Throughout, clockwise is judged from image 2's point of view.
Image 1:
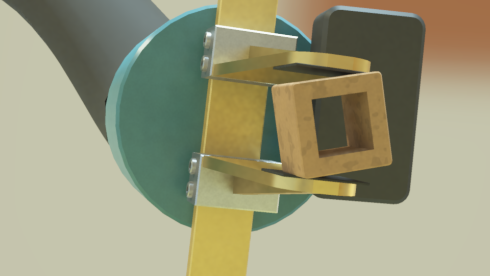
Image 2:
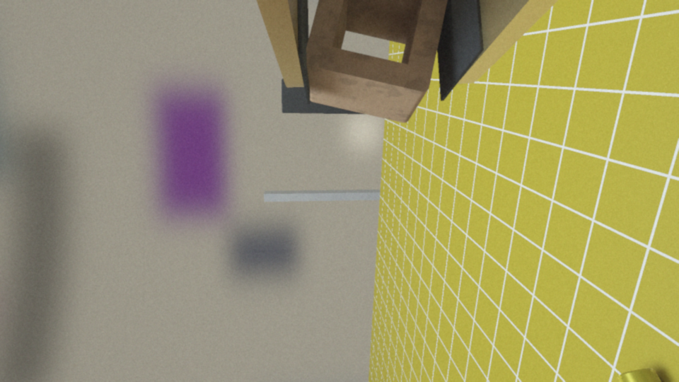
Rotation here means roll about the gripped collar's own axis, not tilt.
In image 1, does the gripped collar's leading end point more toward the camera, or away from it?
toward
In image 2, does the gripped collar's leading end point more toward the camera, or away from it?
away
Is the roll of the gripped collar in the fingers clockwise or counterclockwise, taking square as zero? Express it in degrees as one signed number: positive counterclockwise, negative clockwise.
-15
